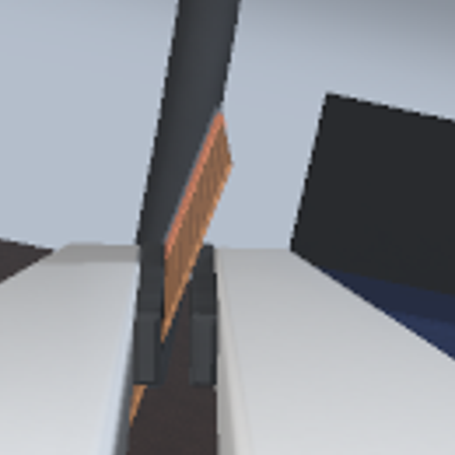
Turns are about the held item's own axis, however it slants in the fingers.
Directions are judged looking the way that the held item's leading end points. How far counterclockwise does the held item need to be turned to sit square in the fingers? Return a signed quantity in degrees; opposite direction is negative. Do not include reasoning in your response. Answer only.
19
